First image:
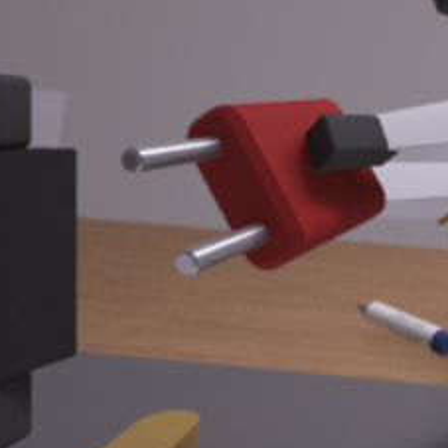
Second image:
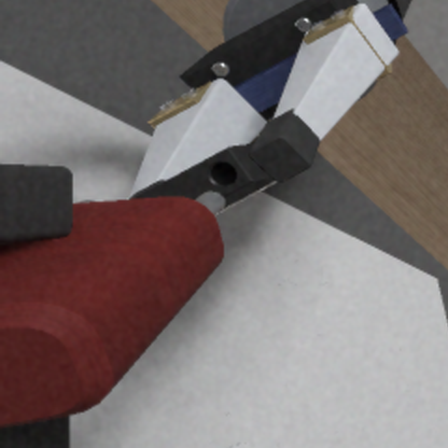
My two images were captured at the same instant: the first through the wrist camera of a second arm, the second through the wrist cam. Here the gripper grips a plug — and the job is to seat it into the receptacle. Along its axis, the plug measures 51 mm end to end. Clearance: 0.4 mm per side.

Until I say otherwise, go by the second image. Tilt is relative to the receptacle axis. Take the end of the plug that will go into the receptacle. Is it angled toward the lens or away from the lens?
Away from the lens
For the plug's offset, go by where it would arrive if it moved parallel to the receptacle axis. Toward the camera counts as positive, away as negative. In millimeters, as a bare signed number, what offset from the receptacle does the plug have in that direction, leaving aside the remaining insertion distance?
3
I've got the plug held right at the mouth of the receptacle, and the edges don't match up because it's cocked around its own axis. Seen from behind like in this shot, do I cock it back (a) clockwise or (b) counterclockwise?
b
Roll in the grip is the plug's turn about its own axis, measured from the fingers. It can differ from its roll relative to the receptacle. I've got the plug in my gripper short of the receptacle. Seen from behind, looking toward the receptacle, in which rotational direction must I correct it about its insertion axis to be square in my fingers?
Clockwise
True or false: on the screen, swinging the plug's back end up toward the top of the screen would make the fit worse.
False
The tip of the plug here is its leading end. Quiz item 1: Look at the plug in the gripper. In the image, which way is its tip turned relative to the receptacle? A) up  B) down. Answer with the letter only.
A
